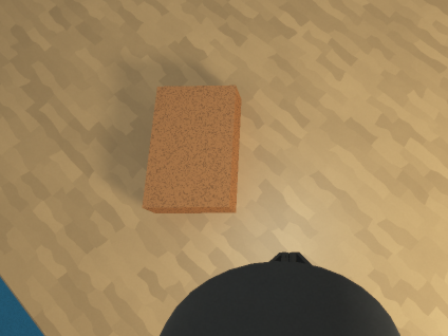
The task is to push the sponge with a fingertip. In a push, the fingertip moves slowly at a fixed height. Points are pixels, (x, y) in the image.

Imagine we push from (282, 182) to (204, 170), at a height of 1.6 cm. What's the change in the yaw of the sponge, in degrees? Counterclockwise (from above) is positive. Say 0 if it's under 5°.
-24
